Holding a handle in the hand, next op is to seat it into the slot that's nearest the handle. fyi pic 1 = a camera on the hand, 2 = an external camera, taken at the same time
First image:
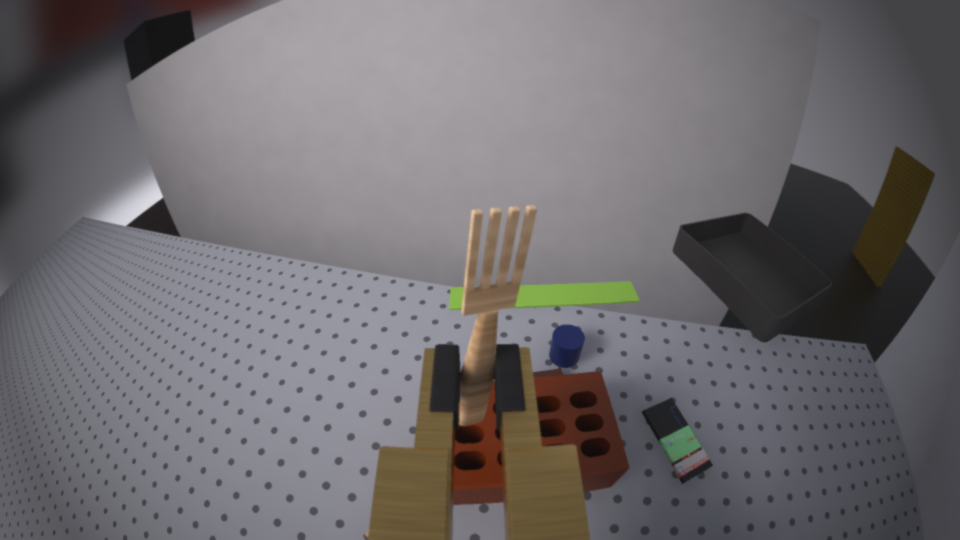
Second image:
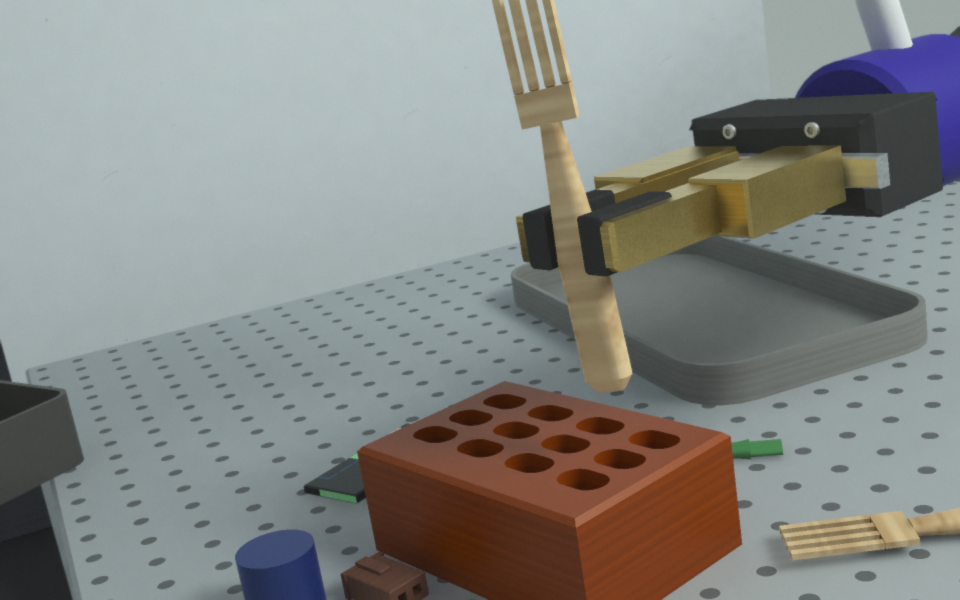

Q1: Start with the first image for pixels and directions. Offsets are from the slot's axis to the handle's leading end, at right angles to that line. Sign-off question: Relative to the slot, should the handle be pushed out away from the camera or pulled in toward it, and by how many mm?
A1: Out away from the camera, 2 mm

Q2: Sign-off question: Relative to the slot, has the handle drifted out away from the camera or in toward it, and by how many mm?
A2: In toward the camera, 2 mm

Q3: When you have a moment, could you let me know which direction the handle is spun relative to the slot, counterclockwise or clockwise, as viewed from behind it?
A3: Counterclockwise

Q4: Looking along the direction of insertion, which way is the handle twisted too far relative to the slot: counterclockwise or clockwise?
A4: counterclockwise

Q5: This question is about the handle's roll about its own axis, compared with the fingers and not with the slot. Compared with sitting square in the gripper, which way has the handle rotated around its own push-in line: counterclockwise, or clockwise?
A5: It has rotated counterclockwise, by 19 degrees.

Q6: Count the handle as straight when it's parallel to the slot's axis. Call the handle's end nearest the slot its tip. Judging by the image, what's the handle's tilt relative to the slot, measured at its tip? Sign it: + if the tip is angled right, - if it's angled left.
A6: -7°

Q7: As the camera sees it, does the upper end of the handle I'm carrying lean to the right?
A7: Yes

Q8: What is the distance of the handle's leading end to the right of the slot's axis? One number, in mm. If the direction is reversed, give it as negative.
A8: 1
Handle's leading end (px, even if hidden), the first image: (469, 420)
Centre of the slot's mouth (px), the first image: (468, 434)
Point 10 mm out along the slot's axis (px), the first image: (467, 426)
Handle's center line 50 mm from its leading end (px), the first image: (479, 363)
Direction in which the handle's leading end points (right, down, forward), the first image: [-0.10, 0.77, 0.62]
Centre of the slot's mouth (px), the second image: (619, 458)
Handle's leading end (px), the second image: (611, 389)
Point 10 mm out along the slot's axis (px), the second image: (615, 428)
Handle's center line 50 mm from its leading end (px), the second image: (574, 226)
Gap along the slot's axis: 22 mm
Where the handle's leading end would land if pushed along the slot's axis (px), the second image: (620, 455)
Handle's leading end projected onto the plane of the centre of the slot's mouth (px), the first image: (471, 437)
